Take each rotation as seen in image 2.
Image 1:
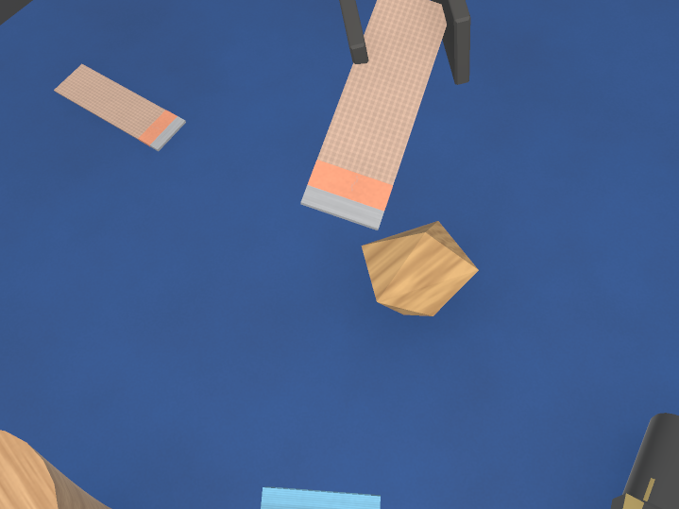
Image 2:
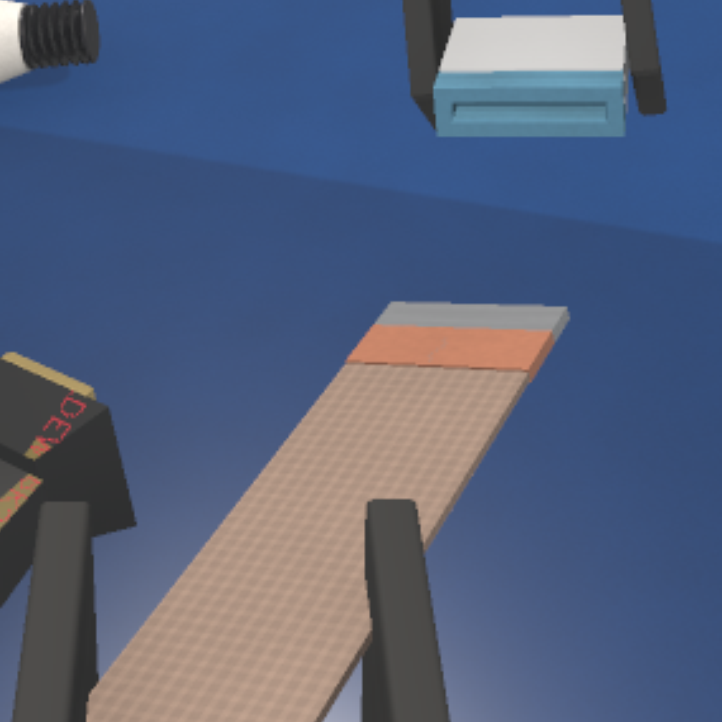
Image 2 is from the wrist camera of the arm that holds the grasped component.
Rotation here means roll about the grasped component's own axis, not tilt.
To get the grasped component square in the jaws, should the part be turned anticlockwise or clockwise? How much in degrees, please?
Clockwise, 15°
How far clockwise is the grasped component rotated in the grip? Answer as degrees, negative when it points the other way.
-15
